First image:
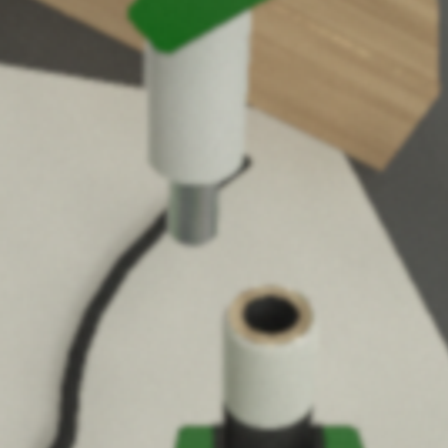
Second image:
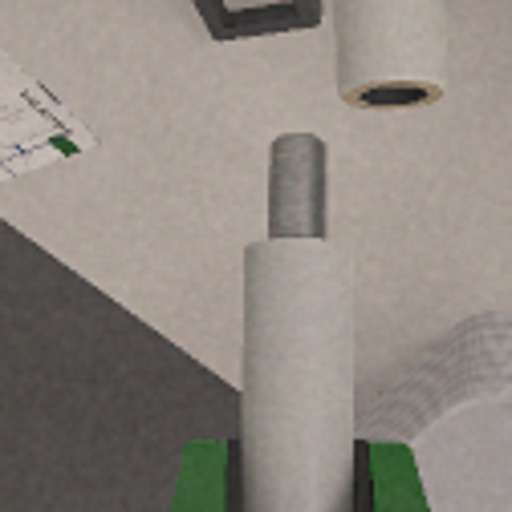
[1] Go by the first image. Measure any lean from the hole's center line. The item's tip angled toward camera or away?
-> toward

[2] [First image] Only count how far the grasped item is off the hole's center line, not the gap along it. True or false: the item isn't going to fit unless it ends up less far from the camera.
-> True

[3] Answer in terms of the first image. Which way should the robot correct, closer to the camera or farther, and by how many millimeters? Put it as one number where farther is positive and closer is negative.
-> -12.1 mm

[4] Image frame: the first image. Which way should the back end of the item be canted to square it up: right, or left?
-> It should be canted left.

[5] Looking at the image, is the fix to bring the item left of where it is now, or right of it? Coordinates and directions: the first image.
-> The fix is to bring it right.
